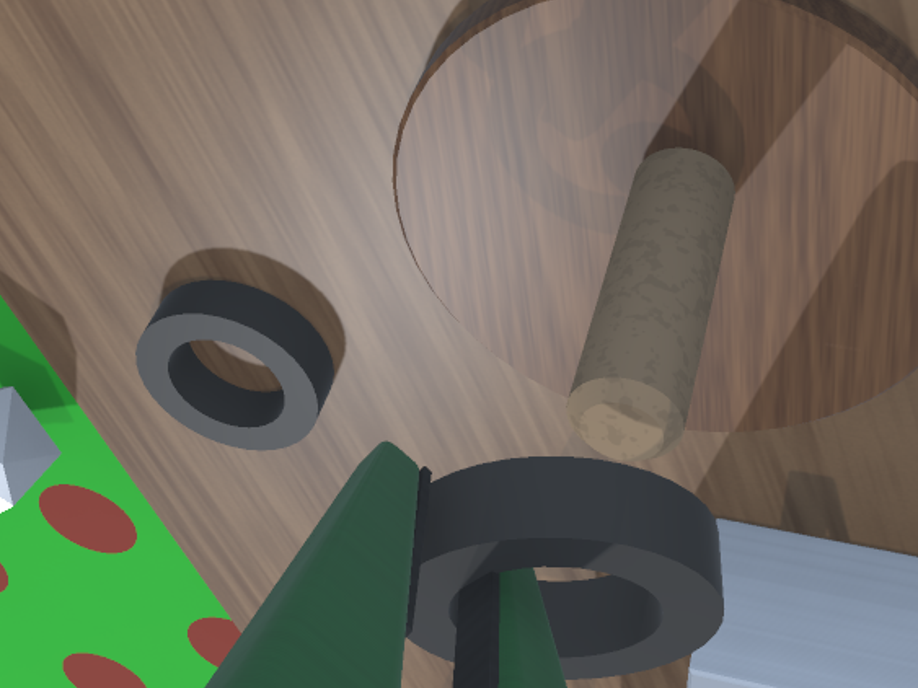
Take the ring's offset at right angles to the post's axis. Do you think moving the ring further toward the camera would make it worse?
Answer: Yes
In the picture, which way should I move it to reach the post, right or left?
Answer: right
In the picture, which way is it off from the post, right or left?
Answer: left
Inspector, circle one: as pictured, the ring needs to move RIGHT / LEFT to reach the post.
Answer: Right
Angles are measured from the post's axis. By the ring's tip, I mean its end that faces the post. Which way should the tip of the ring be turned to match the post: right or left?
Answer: Right
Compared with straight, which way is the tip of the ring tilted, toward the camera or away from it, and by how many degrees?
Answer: Toward the camera, 8°
